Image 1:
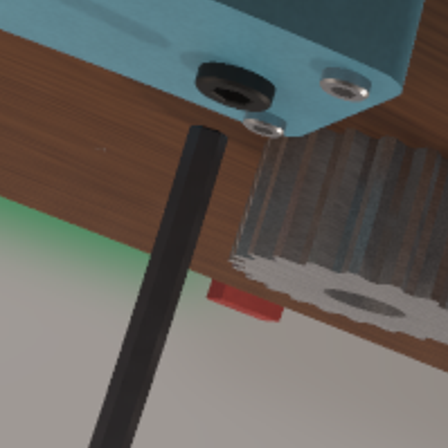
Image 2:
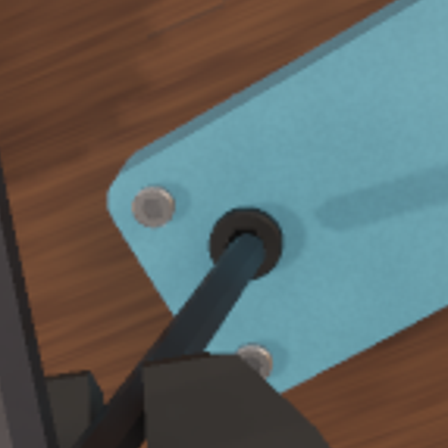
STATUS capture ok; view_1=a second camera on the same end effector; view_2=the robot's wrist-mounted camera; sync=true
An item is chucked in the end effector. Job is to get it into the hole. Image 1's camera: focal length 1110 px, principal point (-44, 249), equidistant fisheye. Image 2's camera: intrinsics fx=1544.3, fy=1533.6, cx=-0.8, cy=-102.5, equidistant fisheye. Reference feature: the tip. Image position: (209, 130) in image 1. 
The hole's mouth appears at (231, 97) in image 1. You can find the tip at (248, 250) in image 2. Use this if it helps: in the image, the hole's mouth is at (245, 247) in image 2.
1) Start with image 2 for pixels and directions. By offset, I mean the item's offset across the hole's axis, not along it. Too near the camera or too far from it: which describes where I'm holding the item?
Too near the camera.
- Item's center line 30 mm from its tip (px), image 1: (129, 386)
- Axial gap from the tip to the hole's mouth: 4.4 mm
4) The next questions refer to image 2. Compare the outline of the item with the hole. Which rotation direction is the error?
Clockwise
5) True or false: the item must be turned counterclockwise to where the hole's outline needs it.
True
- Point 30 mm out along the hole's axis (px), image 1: (149, 350)
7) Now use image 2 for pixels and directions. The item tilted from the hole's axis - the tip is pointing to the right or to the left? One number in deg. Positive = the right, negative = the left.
6
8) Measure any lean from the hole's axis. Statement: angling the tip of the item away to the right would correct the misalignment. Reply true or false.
false
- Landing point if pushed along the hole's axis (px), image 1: (221, 94)
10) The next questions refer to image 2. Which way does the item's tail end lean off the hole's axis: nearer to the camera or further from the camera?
Nearer
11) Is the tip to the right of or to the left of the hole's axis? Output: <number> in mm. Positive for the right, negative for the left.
0.4
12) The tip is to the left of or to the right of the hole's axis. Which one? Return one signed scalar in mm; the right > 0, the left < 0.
0.4
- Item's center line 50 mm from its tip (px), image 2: (151, 385)
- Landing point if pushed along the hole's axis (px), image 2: (251, 239)
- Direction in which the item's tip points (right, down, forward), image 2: [0.32, -0.02, 0.95]
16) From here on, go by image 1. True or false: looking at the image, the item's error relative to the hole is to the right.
False
